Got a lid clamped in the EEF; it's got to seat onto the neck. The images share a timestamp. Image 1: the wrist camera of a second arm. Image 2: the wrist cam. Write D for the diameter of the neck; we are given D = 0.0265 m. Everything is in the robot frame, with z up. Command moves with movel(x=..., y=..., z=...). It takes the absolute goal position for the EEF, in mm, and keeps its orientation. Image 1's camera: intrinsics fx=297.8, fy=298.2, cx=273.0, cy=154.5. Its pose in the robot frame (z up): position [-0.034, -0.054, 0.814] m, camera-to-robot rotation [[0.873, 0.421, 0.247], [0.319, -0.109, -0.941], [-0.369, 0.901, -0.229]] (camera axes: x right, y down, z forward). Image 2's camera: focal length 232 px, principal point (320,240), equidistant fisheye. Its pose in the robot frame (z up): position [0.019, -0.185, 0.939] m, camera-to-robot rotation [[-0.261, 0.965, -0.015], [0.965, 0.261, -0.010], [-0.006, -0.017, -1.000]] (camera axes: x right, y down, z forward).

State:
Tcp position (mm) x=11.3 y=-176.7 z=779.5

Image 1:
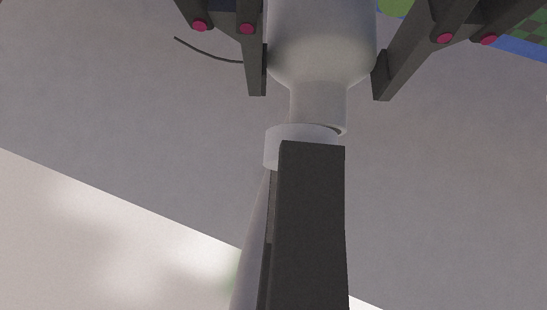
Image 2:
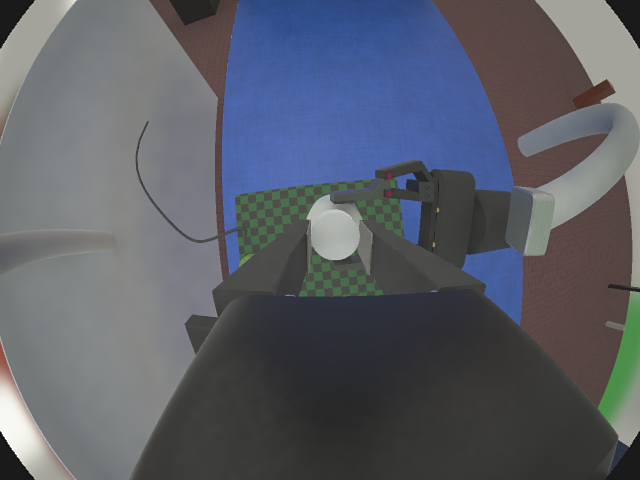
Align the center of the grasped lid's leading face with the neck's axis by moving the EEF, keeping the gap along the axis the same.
movel(x=17.9, y=-174.4, z=777.1)
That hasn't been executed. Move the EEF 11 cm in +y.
movel(x=11.3, y=-66.7, z=779.5)
